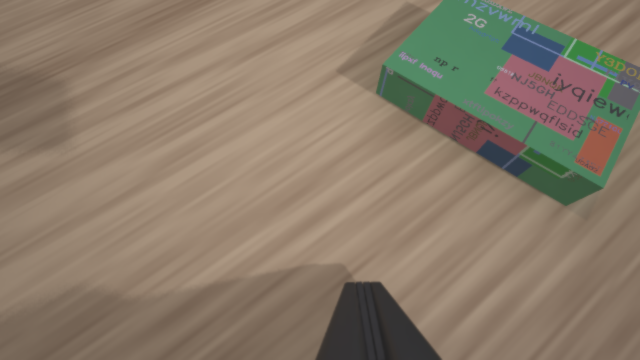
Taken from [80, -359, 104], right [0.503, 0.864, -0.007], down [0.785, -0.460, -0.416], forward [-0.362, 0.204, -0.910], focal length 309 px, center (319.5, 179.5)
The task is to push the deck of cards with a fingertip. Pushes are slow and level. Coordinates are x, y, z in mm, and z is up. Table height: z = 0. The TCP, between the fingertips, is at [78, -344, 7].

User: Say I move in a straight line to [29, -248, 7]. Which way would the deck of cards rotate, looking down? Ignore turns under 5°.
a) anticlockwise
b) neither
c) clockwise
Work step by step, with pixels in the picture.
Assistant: The push goes from [362, 287] to [488, 57].
In the picture, it goes mostly up.
The center of mass is at [505, 84].
The push's line passes left of the center of mass.
Pushing up, left of the center of mass, turns it clockwise.
Answer: c
